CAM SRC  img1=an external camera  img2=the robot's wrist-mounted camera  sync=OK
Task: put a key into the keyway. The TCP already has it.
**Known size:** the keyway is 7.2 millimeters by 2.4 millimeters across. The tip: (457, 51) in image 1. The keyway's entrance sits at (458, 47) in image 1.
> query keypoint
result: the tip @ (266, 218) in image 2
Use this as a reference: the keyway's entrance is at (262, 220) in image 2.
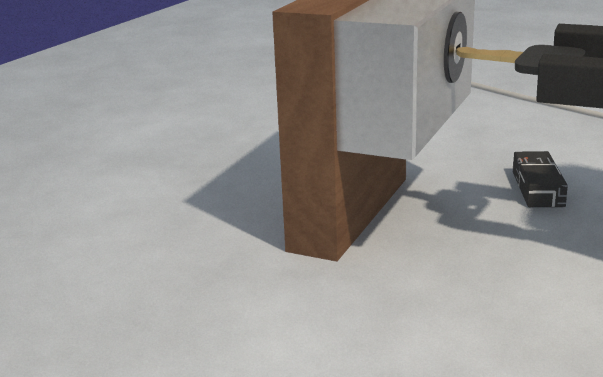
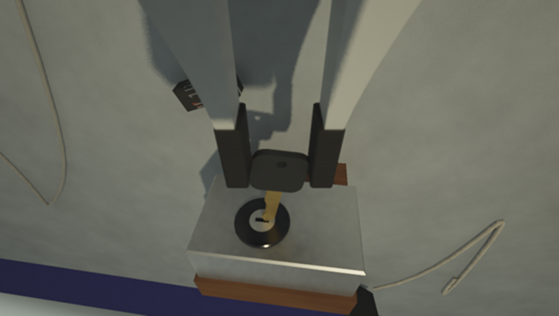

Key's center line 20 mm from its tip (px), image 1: (504, 55)
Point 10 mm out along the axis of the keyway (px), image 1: (482, 49)
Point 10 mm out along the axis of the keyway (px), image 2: (261, 209)
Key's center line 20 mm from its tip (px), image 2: (272, 197)
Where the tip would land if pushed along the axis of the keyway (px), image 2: (266, 219)
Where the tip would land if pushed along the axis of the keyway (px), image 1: (456, 50)

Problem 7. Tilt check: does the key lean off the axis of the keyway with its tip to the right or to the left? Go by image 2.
Left

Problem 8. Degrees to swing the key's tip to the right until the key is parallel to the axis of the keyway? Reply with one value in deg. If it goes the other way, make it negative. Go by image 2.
+9

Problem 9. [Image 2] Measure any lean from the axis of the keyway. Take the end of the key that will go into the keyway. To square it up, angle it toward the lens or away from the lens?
Toward the lens

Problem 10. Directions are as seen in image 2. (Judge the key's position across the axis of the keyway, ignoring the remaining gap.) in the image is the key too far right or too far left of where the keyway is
too far right

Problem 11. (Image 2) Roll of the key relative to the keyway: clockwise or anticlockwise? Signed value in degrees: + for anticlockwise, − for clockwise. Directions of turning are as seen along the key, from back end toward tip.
+7

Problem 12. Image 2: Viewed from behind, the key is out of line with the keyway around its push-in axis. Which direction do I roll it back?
Clockwise
